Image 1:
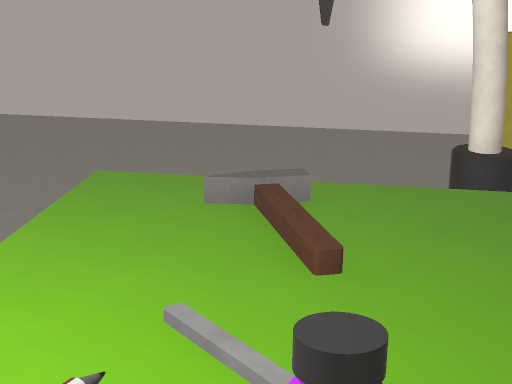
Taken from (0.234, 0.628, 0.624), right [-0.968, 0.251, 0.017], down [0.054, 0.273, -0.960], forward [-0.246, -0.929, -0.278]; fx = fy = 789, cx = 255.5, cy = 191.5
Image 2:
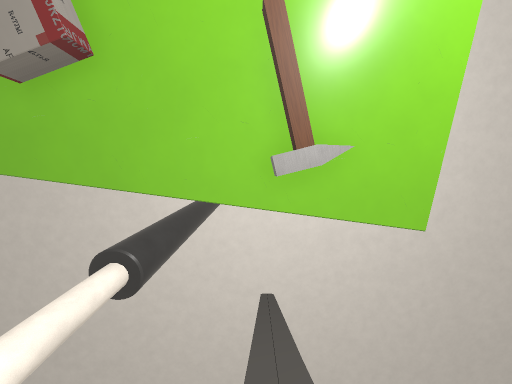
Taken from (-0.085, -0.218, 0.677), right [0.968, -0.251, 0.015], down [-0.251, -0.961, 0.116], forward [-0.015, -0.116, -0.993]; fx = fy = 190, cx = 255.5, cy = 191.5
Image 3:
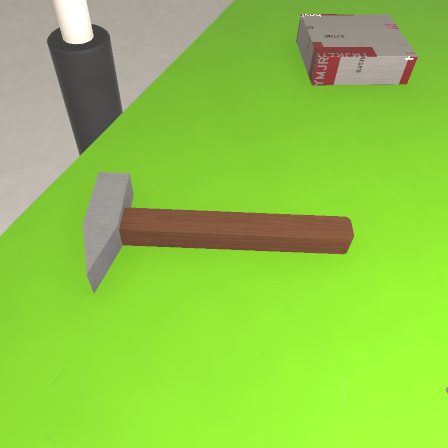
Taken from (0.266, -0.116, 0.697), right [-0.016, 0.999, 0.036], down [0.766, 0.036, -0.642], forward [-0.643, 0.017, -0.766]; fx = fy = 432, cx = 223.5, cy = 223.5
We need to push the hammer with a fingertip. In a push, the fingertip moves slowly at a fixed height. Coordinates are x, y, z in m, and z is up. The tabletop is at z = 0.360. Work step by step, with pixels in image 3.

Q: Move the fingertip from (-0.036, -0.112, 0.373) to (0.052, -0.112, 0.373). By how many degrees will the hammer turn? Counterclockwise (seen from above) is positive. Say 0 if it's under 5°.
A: Center of mass: (121, 220)
Path: (221, 200) to (219, 273)
Looking along the push, its line passes 0.096 m left of the center of mass.
Pushing on the left turns it clockwise.
Answer: -34
